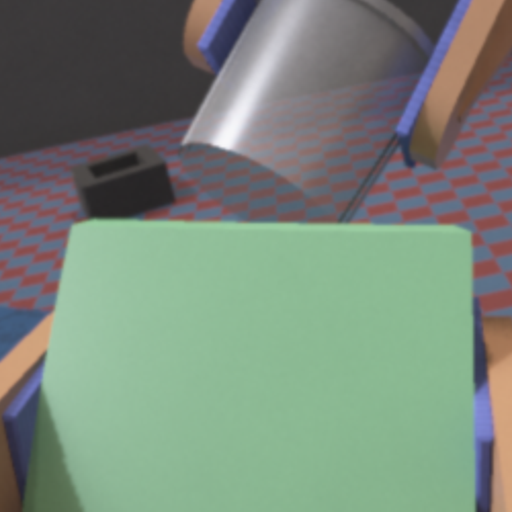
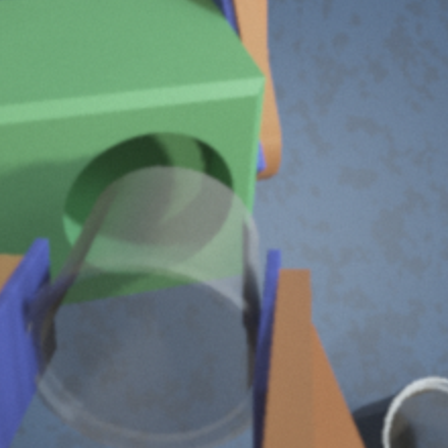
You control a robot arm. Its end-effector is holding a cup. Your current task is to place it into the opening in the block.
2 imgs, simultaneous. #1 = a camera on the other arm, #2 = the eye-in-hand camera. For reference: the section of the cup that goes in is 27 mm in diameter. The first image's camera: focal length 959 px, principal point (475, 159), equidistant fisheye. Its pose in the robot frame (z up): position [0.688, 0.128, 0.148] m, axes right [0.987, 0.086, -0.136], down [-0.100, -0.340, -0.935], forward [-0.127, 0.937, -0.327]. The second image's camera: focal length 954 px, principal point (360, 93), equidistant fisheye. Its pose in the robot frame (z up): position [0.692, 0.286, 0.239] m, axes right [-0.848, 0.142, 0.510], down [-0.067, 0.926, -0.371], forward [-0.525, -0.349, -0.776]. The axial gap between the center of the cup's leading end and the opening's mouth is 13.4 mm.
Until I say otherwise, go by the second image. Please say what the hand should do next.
Tilt the cup's rear end 21° right and 13° away from the camera, pivoting on its leading end. Move the cup 1 mm left and 3 mm away from the camera. Then push it straight in.
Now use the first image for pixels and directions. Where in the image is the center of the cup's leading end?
(257, 197)
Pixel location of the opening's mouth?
(251, 290)
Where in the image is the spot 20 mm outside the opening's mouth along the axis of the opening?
(265, 172)
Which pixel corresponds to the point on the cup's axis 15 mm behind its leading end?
(304, 116)
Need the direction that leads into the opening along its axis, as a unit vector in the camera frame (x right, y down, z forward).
[0.01, 0.84, -0.54]
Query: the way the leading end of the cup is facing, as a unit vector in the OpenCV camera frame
[-0.39, 0.81, -0.44]
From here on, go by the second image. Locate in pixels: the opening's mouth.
(150, 206)
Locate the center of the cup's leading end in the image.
(172, 240)
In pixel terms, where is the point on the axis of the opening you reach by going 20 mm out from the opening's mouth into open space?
(184, 284)
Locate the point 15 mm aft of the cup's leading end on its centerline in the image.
(159, 299)
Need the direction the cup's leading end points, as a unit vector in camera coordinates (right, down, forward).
[-0.04, -0.44, 0.90]
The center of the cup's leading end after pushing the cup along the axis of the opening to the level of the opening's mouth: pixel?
(150, 190)
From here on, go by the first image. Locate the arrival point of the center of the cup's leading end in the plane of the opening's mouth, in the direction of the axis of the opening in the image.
(247, 280)
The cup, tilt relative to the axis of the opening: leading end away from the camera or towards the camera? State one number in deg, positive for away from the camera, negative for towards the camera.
10
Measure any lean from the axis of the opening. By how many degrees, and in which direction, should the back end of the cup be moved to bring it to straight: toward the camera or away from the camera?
10°, away from the camera
